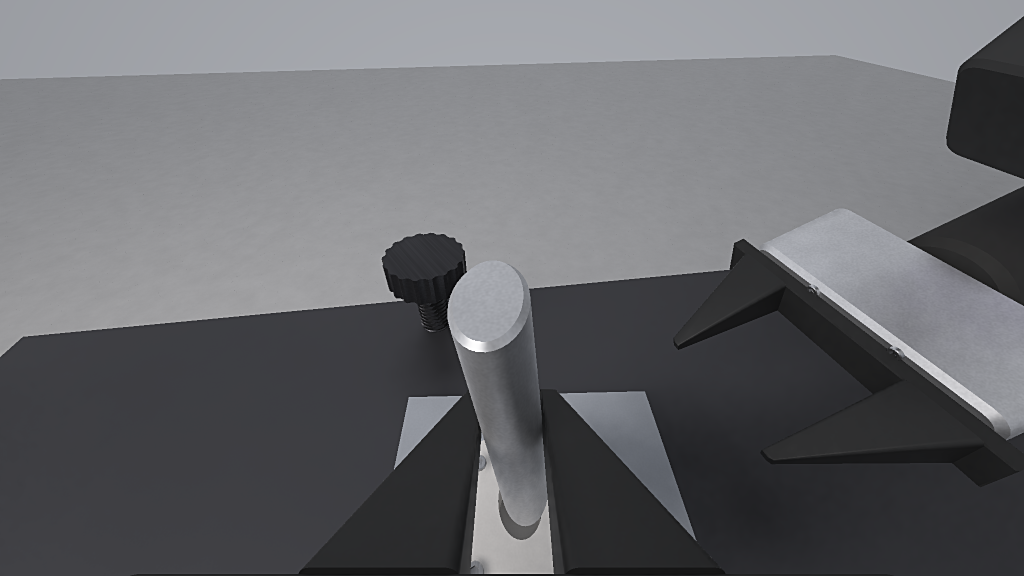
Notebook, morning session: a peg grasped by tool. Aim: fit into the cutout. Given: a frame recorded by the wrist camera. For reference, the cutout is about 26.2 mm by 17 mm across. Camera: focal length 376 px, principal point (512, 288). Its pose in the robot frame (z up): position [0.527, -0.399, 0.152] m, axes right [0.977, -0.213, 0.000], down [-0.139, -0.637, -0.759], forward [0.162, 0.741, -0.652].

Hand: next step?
Tilt the peg's tail end 5.9° to the right, pivoting on its leading end. Shift the peg 1.5 mm to the left and 3.5 mm away from the viewer. Then slide it straight in.
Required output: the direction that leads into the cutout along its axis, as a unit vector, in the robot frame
[0.00, 0.00, -1.00]
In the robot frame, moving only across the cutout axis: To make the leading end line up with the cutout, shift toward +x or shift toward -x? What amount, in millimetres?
-x, 0.5 mm
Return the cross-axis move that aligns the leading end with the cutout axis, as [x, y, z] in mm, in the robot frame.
[-0.5, 3.8, 0.0]
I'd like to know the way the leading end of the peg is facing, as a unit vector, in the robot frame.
[0.10, -0.02, -0.99]
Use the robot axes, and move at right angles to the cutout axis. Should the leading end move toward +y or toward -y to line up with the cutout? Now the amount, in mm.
+y, 3.8 mm
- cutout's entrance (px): (520, 500)
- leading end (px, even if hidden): (525, 485)
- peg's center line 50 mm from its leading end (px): (509, 404)
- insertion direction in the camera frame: [0.00, 0.76, 0.65]
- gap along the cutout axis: 23.0 mm
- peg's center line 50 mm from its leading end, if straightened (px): (529, 403)
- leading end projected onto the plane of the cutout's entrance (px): (523, 511)
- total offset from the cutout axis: 3.8 mm
